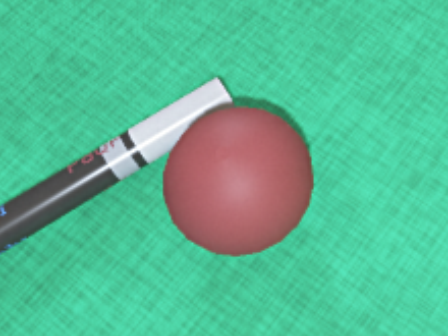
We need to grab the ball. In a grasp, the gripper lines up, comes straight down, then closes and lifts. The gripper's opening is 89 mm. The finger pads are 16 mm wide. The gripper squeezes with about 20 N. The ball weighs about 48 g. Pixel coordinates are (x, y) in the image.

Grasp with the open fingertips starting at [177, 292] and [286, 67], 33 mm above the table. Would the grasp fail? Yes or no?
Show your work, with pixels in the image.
Way in: clear.
The fingers overlap it by 21 mm from their tips.
Width at the pads: 51 mm
Once gripped, the pads press on it about 10° from head-on.
Weight: about 48 g
Center of mass: [240, 180], 1 mm horizontally from the middle of where it's gripped
The pads can hold that.
Answer: No
